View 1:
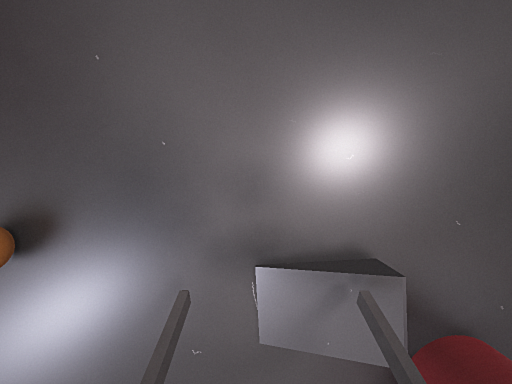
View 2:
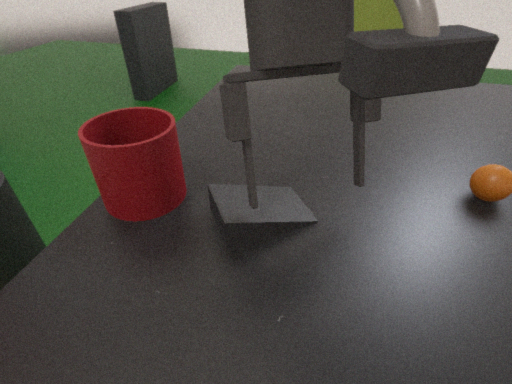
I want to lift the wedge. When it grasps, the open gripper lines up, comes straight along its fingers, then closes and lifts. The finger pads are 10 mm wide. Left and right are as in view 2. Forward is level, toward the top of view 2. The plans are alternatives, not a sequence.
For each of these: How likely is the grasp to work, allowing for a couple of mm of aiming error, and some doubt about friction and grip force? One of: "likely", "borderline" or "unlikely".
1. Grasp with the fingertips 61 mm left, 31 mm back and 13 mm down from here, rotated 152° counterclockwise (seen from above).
unlikely
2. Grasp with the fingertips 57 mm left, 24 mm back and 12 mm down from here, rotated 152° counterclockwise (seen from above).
unlikely
